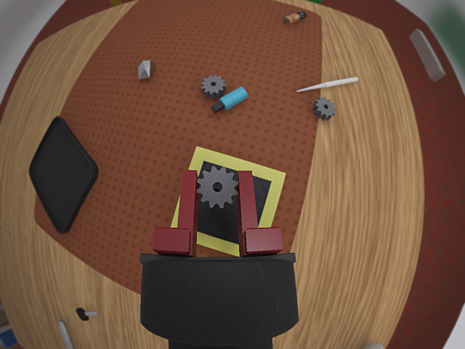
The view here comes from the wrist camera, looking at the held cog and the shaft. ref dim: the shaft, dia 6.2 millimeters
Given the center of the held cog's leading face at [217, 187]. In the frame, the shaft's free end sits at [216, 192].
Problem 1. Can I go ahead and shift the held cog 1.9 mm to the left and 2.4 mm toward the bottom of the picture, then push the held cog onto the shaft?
No. Swing the held cog's back end 5° to the left, pivoting on its leading end. Then make that move, and guide it straight on.
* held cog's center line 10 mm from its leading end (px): [217, 187]
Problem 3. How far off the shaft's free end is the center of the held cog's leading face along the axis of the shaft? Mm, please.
Hard to tell from nearly end-on: roughly 0 to 16 mm. A look from the side would settle it.
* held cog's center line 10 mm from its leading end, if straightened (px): [216, 186]
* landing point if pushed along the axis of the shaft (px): [218, 188]
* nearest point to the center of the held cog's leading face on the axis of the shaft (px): [214, 191]
